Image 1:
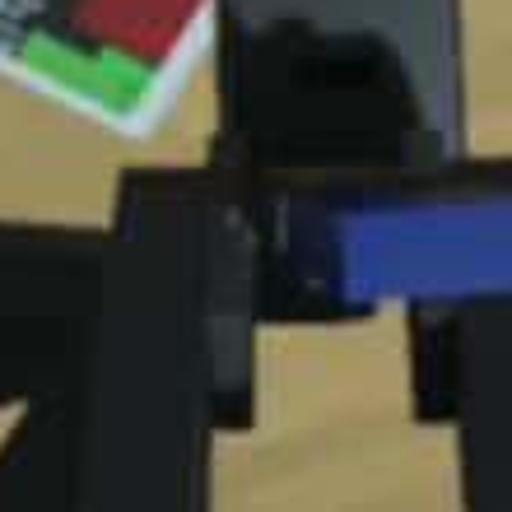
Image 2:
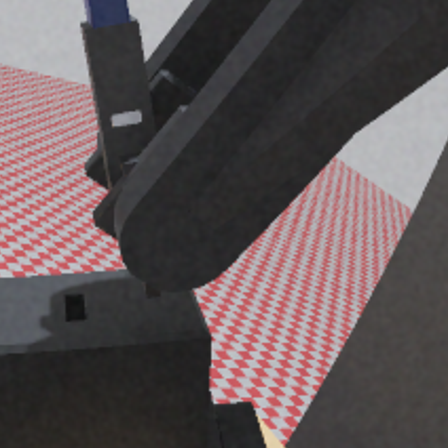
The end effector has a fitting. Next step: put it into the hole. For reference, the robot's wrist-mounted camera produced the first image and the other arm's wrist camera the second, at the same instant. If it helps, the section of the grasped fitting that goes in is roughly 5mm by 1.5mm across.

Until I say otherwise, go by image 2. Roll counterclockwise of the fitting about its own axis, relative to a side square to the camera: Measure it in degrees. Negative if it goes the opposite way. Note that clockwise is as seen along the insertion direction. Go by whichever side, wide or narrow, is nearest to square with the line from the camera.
4
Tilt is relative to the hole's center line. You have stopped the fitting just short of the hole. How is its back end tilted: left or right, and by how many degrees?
Left, 7°
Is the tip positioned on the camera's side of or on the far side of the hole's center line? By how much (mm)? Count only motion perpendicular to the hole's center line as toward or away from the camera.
Camera's side, 2.1 mm
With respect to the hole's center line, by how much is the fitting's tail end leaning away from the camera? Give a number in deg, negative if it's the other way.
4
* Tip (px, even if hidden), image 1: [299, 202]
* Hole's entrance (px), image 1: [334, 73]
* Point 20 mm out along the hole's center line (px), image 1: [365, 105]
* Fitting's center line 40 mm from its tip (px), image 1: [432, 245]
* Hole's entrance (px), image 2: [75, 306]
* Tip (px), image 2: [150, 288]
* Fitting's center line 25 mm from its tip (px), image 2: [113, 57]
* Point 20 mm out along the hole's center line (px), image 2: [64, 135]
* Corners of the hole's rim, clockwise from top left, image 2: [64, 294], [83, 293], [86, 319], [66, 320]
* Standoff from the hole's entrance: 3.2 mm
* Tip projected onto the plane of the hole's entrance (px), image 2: [151, 313]
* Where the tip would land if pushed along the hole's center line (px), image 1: [296, 194]
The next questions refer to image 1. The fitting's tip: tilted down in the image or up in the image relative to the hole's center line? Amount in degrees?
Down, 7°
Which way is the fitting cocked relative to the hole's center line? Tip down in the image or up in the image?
Down
